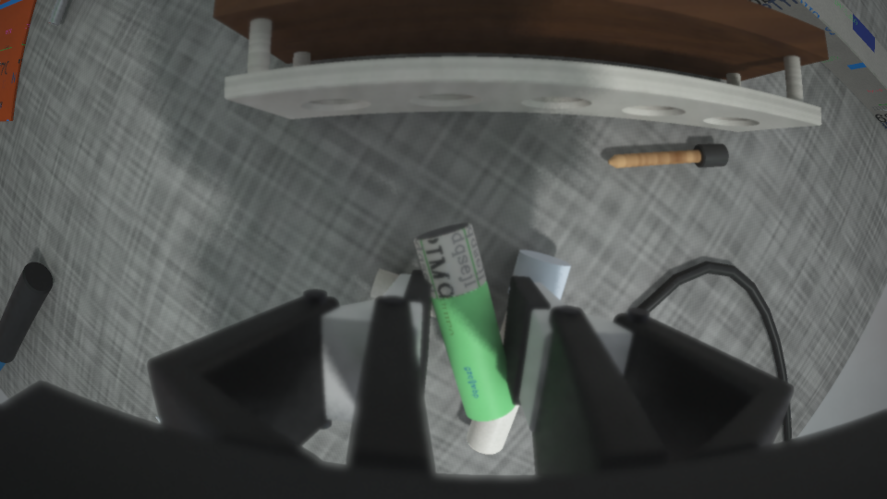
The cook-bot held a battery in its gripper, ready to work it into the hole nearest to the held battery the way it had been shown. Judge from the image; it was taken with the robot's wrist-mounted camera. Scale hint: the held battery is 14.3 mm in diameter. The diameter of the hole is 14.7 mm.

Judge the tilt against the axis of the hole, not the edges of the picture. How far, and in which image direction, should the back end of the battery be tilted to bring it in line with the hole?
15° to the left
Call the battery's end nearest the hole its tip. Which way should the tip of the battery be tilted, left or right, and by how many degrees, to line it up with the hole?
Right, 15 degrees
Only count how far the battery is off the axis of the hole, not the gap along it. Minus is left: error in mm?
-1 mm
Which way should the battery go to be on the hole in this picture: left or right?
right
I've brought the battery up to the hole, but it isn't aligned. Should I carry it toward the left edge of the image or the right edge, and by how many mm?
The right edge, 1 mm
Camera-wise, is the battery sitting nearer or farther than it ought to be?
nearer
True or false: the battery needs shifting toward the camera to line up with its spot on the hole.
False
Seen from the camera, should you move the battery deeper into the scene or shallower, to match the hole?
Deeper
